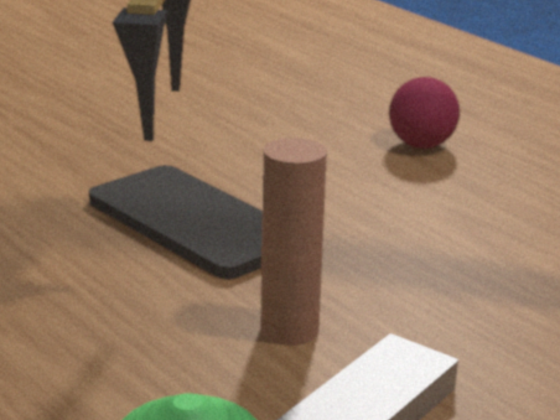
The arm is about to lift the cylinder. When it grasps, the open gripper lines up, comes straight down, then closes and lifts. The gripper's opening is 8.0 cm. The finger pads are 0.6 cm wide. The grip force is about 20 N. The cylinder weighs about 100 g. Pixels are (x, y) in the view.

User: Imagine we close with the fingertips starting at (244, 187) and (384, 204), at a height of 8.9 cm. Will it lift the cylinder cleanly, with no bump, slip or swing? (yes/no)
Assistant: yes
